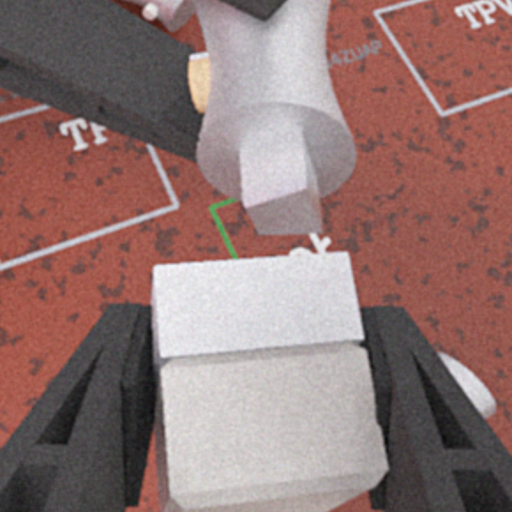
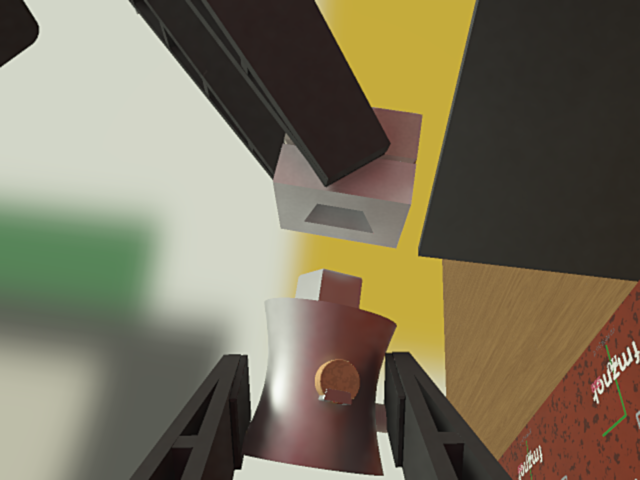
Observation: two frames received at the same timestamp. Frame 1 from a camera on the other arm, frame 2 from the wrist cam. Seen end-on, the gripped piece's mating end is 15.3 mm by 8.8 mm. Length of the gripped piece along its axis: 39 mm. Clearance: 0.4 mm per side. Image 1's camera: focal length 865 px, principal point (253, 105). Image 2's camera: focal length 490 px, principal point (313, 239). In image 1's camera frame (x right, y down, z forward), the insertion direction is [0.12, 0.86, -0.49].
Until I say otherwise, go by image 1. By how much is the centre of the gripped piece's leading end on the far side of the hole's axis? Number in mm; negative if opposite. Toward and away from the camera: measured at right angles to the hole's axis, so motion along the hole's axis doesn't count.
3

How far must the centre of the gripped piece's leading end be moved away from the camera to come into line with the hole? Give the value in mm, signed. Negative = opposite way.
-3

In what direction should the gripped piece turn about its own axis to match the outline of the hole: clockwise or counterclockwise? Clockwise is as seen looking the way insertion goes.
Counterclockwise

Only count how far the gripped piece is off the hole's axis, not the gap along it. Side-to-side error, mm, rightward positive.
7 mm

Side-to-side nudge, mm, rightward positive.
-7 mm

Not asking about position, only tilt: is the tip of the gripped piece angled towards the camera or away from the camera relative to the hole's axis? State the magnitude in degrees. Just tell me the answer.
Towards, 3°

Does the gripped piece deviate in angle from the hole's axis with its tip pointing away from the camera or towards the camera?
Towards
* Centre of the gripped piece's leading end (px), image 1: (283, 216)
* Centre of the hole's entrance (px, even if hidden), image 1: (238, 299)
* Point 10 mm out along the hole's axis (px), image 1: (229, 224)
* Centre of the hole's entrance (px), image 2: (339, 217)
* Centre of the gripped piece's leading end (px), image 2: (336, 277)
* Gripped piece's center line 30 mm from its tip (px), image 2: (317, 417)
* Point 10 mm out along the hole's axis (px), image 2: (331, 258)
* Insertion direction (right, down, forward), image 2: [0.19, -0.89, 0.41]
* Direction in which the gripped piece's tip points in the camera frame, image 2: [0.15, -0.92, 0.36]
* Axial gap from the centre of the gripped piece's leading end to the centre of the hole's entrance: 11 mm
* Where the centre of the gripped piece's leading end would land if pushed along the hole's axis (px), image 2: (344, 233)
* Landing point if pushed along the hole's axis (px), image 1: (295, 298)

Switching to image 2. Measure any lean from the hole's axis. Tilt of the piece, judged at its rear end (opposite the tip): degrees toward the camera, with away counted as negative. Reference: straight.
-3°

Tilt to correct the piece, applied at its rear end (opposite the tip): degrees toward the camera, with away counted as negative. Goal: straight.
3°

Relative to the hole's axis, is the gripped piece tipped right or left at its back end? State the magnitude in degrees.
Right, 3°

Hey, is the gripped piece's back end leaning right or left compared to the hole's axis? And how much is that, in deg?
Right, 3°
